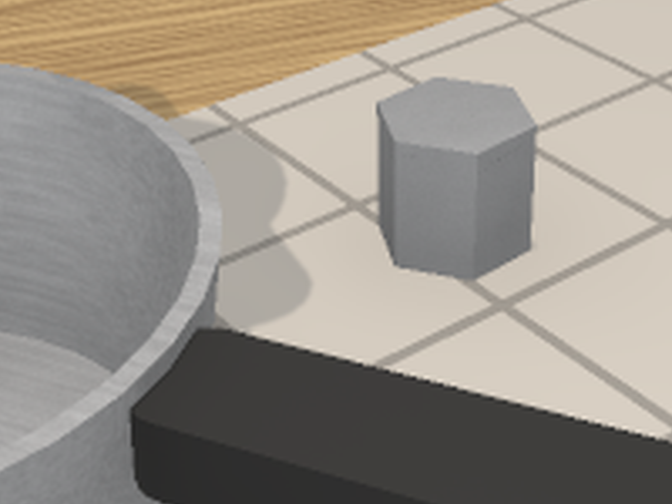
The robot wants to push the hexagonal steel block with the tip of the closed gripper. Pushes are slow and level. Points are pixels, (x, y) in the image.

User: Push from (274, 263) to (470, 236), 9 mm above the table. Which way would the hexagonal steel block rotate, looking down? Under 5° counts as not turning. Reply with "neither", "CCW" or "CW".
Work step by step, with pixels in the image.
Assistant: In the image, it goes mostly right.
The center of mass is at (454, 176). Projected to the push's height, it's at (453, 202).
The push's line passes below the center of mass.
Pushing right, below the center of mass, turns it counterclockwise.
Answer: CCW
